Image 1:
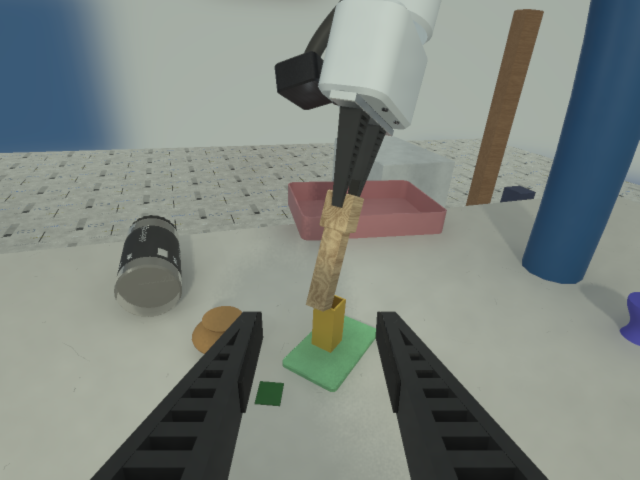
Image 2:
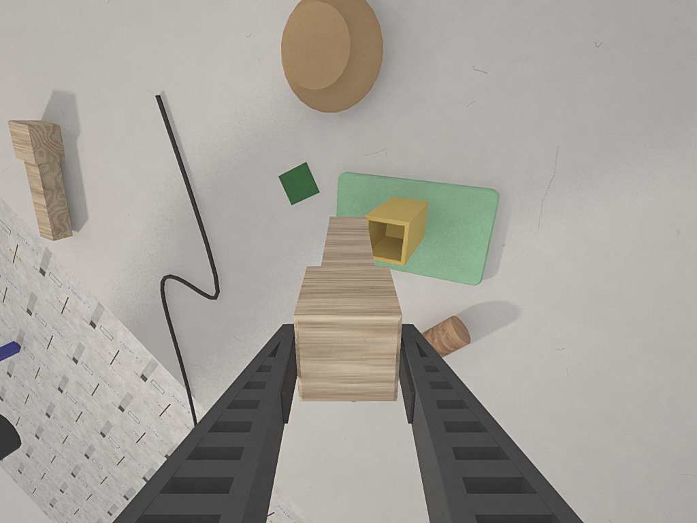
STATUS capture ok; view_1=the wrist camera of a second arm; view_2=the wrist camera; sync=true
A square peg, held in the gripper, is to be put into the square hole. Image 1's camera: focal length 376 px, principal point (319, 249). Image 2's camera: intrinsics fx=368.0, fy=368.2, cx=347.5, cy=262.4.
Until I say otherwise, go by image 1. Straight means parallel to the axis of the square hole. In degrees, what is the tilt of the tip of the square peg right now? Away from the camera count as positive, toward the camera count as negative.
-19°

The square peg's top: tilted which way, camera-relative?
Away from the camera.

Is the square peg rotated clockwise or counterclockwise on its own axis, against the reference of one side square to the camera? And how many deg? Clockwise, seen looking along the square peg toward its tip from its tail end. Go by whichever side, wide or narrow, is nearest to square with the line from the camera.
Clockwise, 22 degrees

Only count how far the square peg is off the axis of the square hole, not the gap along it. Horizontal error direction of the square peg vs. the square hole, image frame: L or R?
L

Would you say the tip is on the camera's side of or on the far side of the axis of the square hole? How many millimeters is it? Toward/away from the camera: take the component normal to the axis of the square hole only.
Camera's side, 14 mm

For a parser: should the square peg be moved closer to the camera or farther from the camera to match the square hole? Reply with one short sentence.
It should be moved farther from the camera.

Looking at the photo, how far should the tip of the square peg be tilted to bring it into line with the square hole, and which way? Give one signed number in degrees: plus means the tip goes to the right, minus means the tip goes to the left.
10°

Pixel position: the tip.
(318, 306)

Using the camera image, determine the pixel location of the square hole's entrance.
(330, 300)

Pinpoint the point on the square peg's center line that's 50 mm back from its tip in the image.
(332, 249)

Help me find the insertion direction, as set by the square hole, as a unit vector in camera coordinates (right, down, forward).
[-0.05, 0.88, 0.47]

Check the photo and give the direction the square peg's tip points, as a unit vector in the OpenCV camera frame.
[-0.23, 0.96, 0.15]

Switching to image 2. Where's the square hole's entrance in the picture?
(384, 241)

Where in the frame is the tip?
(348, 233)

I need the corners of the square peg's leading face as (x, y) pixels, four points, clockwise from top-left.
(329, 216), (366, 216), (365, 250), (330, 250)

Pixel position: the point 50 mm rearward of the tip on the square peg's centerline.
(348, 277)

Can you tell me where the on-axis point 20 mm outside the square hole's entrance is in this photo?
(370, 255)

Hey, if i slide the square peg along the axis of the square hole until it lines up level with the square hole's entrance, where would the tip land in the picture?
(350, 232)

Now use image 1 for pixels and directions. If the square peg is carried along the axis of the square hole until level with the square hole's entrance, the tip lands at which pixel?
(318, 309)
